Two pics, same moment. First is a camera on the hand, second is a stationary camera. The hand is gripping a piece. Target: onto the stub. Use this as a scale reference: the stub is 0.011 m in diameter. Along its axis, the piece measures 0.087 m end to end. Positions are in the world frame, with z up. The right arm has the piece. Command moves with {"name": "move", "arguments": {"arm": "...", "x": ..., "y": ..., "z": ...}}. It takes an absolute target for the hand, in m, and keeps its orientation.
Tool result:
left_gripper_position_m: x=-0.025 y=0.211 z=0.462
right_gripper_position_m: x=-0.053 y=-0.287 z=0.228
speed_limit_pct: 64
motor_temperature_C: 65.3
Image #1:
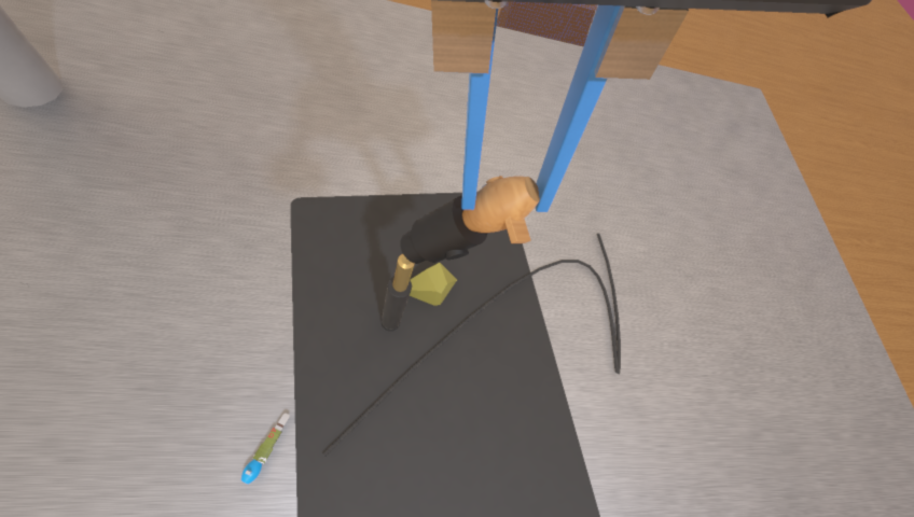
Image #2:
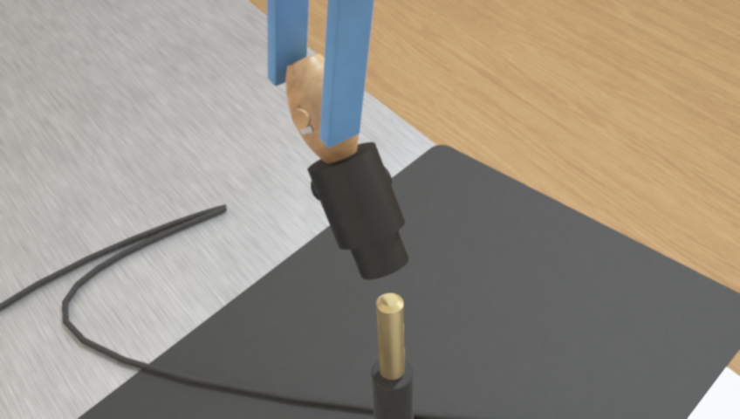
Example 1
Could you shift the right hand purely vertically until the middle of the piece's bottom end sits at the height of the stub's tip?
{"name": "move", "arguments": {"arm": "right", "x": -0.053, "y": -0.287, "z": 0.211}}
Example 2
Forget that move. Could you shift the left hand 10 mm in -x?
{"name": "move", "arguments": {"arm": "left", "x": -0.035, "y": 0.211, "z": 0.462}}
